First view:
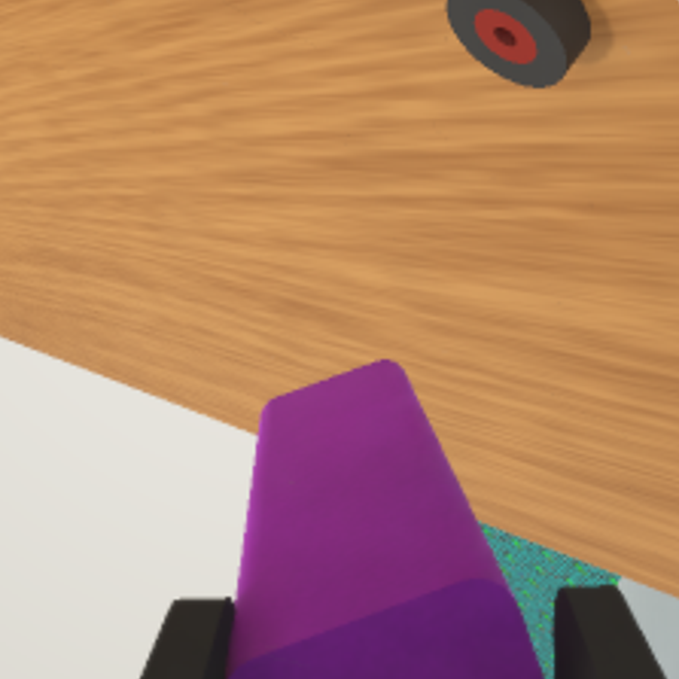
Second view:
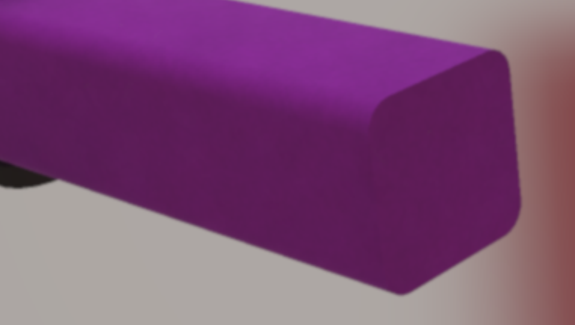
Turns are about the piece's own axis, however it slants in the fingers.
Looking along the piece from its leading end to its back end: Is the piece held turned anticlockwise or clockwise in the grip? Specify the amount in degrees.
Clockwise, 17°
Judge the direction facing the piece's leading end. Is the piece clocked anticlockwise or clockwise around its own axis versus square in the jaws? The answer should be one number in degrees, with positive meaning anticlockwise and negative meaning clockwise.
-17
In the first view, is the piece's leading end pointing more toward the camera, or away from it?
Away
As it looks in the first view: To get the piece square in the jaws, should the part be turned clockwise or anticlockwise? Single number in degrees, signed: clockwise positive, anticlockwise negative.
+17
